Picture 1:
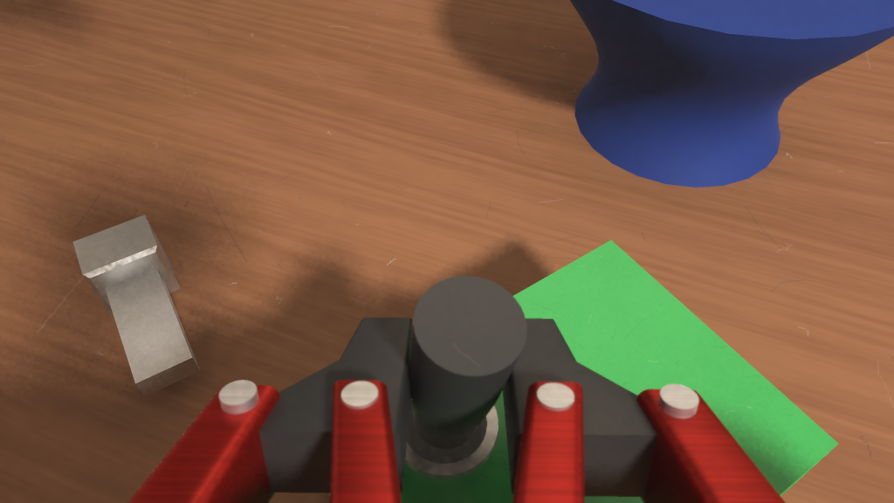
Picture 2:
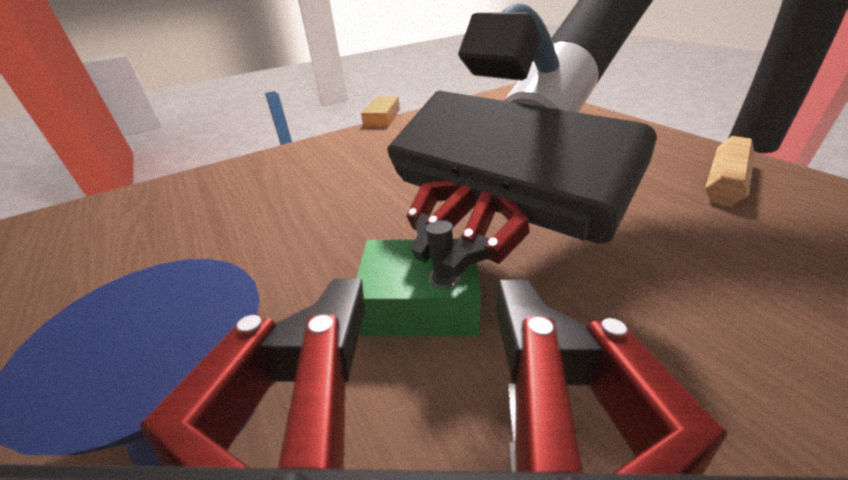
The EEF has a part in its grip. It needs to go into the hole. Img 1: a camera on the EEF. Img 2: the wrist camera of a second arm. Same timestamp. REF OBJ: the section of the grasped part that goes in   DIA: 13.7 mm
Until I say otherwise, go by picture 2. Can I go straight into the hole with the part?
Not yet. Swing the part's upper end 3 degrees right and 7 degrees to the near side, pivoting on its lower end. Then slide it straight in.
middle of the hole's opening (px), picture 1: (444, 422)
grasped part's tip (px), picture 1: (445, 417)
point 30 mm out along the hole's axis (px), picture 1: (441, 322)
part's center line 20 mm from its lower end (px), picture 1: (459, 363)
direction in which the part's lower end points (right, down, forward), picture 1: [-0.10, 0.59, 0.80]
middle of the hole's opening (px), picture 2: (443, 276)
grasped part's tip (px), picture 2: (443, 274)
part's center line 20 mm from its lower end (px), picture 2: (440, 245)
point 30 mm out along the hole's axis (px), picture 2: (442, 235)
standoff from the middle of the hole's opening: 2 mm
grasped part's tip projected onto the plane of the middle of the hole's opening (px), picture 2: (443, 276)
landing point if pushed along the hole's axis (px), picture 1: (445, 422)
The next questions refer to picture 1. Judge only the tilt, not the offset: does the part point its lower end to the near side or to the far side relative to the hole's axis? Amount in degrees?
far side, 4 degrees
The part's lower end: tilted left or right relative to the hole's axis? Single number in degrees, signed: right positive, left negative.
-6
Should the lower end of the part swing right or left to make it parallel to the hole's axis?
right
